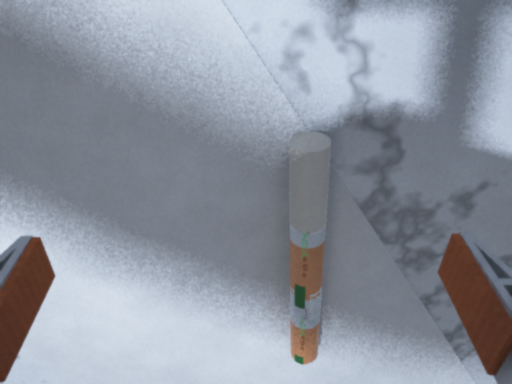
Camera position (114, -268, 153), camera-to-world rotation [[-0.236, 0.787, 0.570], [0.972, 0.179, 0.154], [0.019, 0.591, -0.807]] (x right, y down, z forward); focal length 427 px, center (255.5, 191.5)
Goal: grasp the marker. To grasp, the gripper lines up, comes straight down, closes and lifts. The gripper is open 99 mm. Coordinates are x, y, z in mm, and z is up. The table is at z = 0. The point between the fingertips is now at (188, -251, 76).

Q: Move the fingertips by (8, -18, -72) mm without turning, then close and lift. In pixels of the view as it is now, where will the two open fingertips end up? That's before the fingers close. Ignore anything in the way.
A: (71, 131) and (324, 130)

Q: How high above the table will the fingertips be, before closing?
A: 3 mm

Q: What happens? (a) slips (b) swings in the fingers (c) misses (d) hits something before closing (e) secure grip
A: d
